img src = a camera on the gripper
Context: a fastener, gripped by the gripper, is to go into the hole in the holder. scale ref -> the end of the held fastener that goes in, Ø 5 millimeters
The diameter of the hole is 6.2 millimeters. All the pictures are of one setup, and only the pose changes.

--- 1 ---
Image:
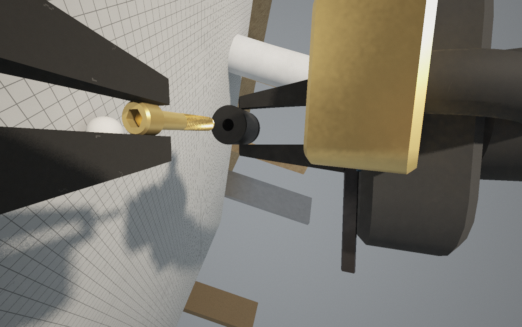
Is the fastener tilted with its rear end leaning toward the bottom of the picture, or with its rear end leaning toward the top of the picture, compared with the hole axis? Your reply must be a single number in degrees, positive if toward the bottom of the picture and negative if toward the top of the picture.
3.0
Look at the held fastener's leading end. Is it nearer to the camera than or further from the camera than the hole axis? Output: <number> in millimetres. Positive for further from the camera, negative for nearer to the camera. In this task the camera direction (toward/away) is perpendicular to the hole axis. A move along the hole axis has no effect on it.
-6.1
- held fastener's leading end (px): (208, 123)
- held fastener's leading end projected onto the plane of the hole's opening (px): (238, 129)

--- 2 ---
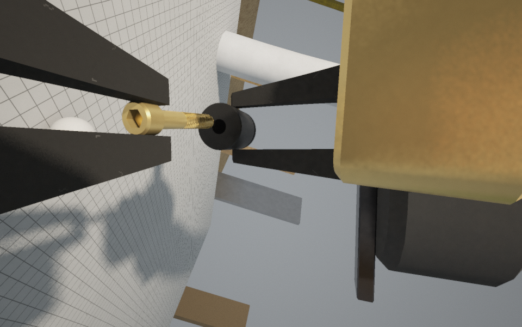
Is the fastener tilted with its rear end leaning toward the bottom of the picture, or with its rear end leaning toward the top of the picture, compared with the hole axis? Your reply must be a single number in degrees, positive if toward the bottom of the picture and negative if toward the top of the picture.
5.1
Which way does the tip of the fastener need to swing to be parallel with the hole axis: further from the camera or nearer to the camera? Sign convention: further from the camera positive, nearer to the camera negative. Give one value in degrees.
1.3
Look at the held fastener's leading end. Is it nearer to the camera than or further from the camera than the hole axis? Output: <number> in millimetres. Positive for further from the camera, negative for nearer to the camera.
-0.7
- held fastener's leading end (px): (207, 121)
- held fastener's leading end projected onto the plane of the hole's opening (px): (221, 124)

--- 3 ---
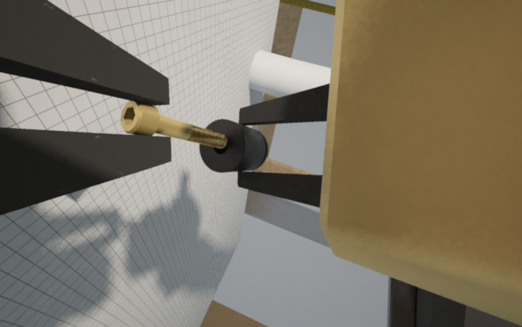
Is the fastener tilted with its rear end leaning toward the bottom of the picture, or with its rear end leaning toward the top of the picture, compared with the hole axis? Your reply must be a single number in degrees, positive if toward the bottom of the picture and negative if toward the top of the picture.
-3.9
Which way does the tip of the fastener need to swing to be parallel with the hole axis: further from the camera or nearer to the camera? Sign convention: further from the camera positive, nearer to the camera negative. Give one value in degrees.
7.5
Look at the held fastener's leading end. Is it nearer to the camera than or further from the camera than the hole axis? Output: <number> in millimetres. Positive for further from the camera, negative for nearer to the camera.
-1.4
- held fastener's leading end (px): (221, 141)
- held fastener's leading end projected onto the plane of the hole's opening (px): (224, 142)

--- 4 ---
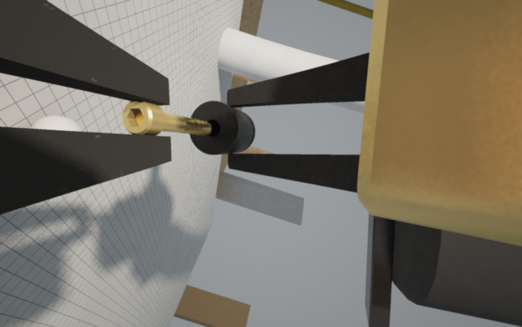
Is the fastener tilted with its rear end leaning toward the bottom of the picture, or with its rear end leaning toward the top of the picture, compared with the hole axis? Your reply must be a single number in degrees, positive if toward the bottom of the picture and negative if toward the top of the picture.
-0.1
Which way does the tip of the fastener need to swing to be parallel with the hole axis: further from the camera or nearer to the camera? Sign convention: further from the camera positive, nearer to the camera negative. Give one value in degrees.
-0.6
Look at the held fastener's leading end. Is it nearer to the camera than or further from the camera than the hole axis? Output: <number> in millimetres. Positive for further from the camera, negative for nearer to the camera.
2.3
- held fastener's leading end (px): (205, 128)
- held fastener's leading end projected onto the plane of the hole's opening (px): (206, 128)
